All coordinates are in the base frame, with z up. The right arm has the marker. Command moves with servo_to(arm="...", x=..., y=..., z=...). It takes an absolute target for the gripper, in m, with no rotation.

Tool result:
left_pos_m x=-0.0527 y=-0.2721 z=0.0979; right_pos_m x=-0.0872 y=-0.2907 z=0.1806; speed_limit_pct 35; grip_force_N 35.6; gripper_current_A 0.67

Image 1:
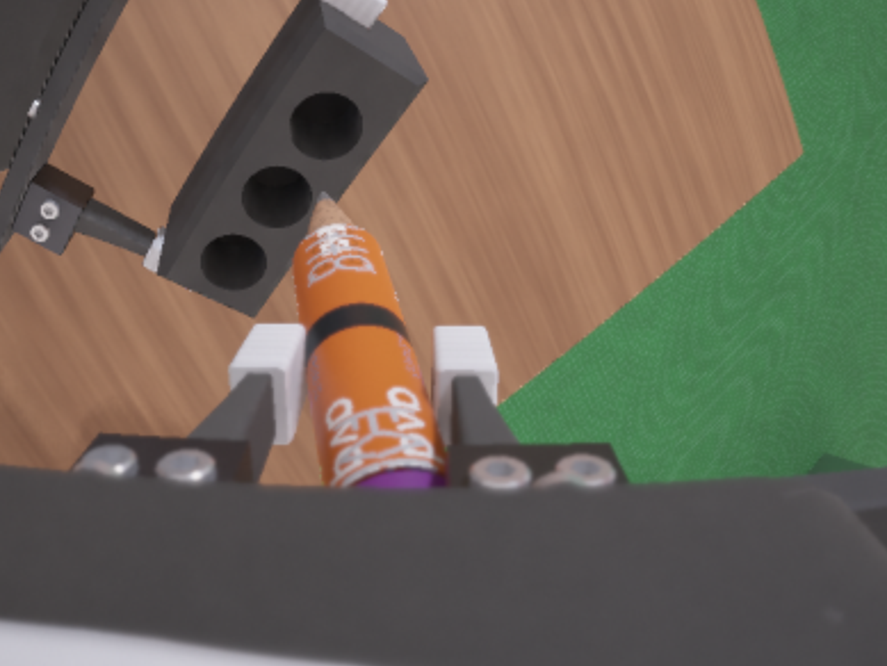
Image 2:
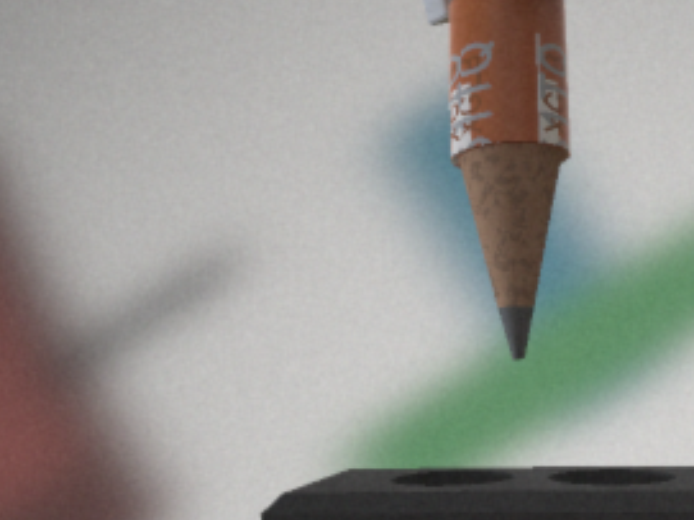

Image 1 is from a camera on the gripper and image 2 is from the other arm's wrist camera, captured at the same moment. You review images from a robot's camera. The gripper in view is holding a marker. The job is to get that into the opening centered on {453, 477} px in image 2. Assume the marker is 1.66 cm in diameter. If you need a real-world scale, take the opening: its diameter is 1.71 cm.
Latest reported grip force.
35.6 N
